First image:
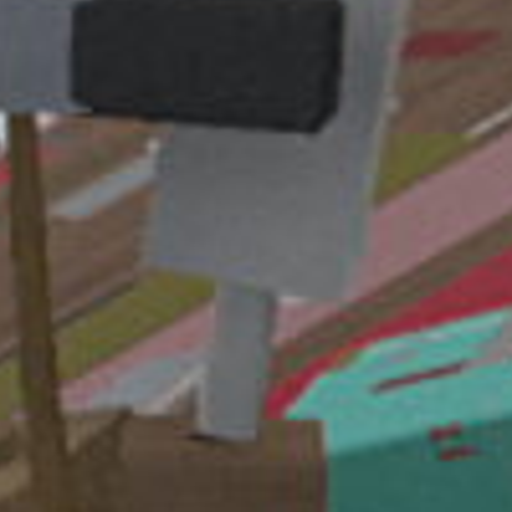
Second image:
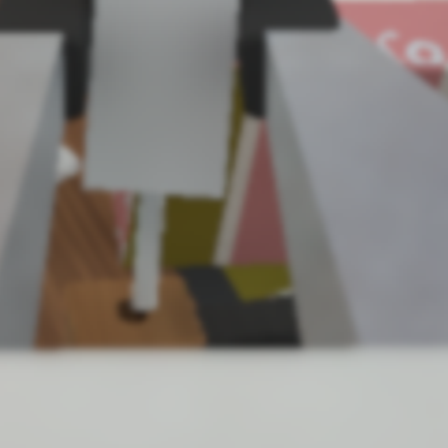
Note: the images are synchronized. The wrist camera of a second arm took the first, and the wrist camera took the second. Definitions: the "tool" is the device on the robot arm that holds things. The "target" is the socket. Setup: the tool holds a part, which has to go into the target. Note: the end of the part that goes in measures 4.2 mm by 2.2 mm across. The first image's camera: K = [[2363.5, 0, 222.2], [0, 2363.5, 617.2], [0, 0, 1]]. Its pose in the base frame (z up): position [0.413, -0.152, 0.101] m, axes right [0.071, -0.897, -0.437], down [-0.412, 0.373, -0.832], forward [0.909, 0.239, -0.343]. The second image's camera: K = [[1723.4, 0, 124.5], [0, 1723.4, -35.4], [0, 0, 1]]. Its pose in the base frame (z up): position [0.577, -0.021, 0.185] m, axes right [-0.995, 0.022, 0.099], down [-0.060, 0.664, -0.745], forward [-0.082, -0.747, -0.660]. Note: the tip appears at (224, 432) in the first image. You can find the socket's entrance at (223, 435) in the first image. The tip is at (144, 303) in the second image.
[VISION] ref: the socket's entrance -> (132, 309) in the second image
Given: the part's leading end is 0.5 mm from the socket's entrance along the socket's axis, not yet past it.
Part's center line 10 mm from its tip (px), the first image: (248, 288)
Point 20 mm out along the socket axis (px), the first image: (223, 132)
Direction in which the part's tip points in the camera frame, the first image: [-0.16, 0.89, 0.42]
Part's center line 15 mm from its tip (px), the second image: (155, 144)
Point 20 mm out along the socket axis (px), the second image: (130, 106)
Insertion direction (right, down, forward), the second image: [0.01, 0.96, 0.28]
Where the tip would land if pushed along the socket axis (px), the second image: (144, 308)
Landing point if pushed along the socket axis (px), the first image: (224, 440)
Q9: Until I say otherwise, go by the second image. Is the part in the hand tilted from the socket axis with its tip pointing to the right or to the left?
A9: Left
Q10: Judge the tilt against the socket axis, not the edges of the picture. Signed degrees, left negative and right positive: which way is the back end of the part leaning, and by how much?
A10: +4.4°
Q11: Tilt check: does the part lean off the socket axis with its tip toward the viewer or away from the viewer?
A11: Toward
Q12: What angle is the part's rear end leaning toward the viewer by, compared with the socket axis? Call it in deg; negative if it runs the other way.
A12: -9.8
